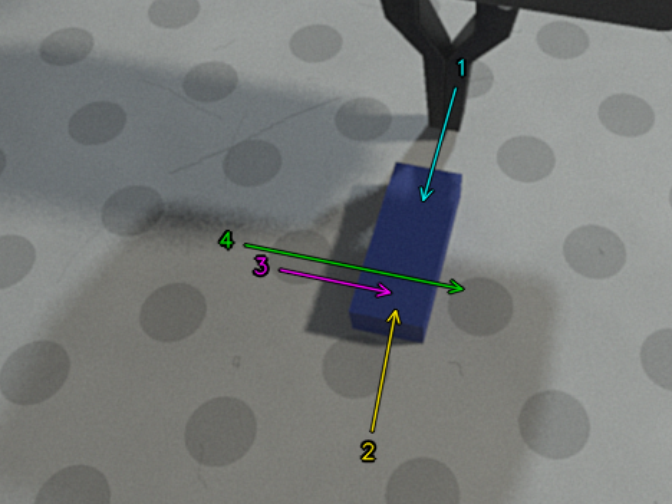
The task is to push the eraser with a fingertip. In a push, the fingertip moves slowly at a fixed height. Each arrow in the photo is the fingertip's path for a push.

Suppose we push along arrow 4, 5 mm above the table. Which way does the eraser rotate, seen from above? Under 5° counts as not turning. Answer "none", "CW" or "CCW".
CCW
